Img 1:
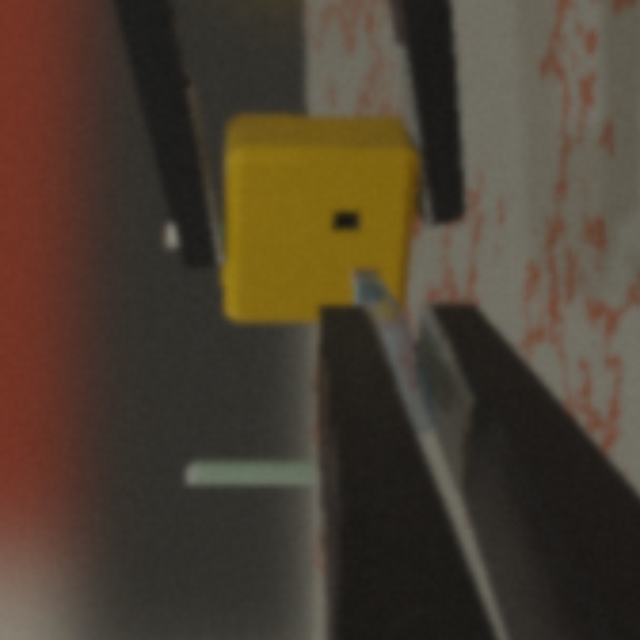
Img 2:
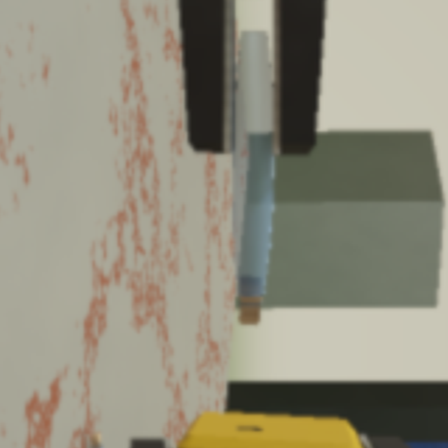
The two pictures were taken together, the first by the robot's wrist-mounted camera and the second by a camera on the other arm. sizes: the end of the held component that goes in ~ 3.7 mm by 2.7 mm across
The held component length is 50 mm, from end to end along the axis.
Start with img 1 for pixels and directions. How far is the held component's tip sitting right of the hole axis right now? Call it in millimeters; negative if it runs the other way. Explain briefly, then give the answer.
Tip at [364, 275], hole at [346, 221]
Gap along the axis ≈ 18.2 mm
Pushed straight in, it lands at [352, 222]
Its miss has a component of 5.5 px right
Scale that way ≈ 6.03 px/mm
Offset = 5.5 / 6.03 = 0.9 mm
Final answer: 0.9
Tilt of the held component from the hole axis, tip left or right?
Left
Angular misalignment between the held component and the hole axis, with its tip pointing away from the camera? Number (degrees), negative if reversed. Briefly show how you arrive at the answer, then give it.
Tip at [364, 275]
30 mm back along its center line: [392, 354]
If it were straight, that would be at [387, 380]
The difference has a component of 23.6 px closer to the camera
At about 6.19 px/mm, that's 23.6 / 6.19 = 3.8 mm
Its tail end leans asin(3.8 / 30) = 7° that way, so its tip points farther from the camera
Final answer: 7
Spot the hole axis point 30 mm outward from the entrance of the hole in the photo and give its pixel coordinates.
[365, 312]
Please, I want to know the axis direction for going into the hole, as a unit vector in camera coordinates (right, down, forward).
[0.01, -0.40, 0.92]
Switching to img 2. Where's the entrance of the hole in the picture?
[249, 428]
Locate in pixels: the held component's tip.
[249, 324]
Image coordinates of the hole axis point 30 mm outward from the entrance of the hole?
[258, 256]
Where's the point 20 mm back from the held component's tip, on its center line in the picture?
[252, 208]
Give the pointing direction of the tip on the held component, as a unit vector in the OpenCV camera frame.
[0.00, 0.98, 0.20]
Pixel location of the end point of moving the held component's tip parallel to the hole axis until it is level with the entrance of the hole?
[243, 428]
